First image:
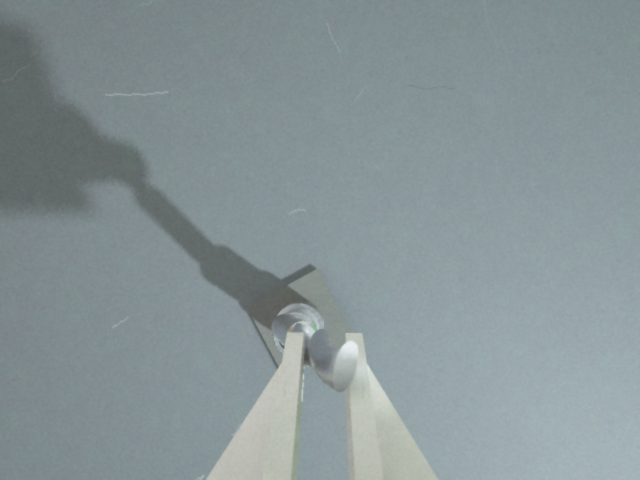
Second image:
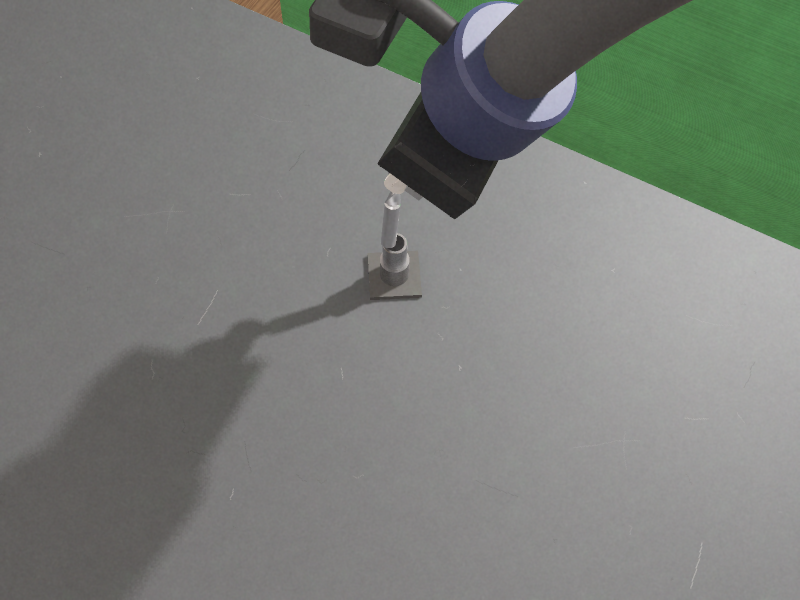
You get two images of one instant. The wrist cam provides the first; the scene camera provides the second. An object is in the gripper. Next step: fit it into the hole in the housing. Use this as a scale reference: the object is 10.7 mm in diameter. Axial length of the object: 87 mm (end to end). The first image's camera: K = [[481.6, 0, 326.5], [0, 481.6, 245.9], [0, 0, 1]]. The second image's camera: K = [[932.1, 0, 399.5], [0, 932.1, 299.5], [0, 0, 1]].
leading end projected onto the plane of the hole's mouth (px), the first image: (285, 326)
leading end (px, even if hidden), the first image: (284, 327)

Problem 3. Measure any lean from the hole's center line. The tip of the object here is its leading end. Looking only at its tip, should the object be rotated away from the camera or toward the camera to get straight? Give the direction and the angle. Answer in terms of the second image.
Away from the camera, 12°

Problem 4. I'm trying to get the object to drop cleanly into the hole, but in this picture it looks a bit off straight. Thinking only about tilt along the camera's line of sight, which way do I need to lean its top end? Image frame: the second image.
Toward the camera
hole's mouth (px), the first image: (295, 335)
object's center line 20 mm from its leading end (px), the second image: (390, 223)

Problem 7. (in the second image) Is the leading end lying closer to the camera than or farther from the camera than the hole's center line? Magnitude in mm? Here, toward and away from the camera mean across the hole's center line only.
2 mm closer

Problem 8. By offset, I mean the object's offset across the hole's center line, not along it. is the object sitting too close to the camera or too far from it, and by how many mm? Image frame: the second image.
too close to the camera, 2 mm
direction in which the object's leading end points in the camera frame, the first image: [-0.23, 0.07, 0.97]

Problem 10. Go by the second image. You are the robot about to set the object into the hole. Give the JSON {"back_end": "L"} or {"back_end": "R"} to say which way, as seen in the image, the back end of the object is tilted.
{"back_end": "R"}

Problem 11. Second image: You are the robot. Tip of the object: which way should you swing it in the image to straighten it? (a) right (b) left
a
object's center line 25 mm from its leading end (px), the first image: (295, 334)

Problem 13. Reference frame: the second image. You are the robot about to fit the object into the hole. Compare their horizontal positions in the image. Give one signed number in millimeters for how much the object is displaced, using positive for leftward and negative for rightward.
+5 mm

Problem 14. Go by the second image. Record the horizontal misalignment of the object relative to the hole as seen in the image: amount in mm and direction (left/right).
5 mm left
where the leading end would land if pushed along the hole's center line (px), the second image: (388, 245)
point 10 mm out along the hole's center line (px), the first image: (293, 339)
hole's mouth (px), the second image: (394, 243)
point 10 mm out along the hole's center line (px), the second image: (395, 235)
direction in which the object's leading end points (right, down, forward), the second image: [-0.09, 0.65, 0.75]
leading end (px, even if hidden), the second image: (388, 243)

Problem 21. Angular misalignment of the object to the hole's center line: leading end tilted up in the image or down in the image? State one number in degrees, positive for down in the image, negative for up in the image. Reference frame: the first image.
1

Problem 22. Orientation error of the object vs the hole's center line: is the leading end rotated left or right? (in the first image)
left

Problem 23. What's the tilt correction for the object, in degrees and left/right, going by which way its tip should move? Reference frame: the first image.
13° right
